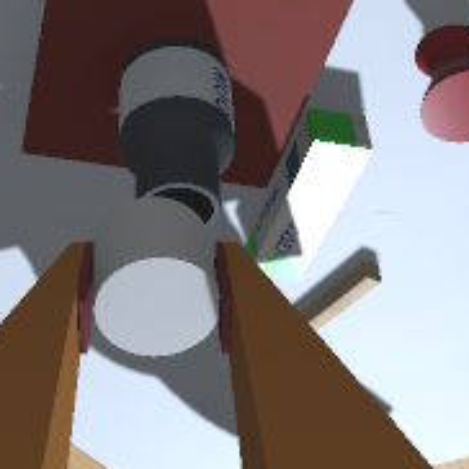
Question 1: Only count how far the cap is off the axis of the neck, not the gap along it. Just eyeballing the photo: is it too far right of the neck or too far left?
It's too far left.
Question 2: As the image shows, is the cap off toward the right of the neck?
No
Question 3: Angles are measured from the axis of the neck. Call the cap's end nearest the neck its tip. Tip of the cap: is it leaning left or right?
Left.
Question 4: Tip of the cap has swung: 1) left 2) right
1
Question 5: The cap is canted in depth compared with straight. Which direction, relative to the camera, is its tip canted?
Away from the camera
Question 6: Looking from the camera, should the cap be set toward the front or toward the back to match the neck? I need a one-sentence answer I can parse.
It should be set toward the back.
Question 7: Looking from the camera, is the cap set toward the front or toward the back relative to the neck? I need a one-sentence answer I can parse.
It is set toward the front.
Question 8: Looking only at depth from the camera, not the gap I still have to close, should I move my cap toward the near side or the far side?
Toward the far side.
